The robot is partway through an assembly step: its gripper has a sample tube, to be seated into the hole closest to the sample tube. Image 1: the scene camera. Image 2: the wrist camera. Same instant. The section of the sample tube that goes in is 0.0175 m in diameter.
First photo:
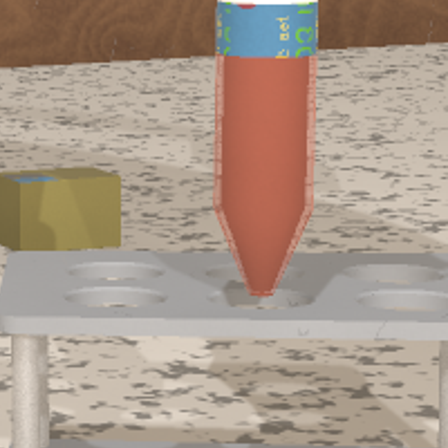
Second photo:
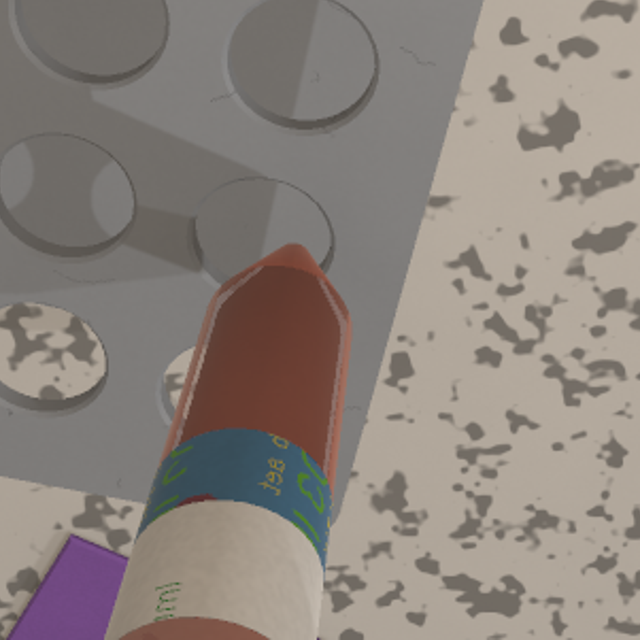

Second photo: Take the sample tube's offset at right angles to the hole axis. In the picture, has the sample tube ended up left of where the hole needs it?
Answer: No
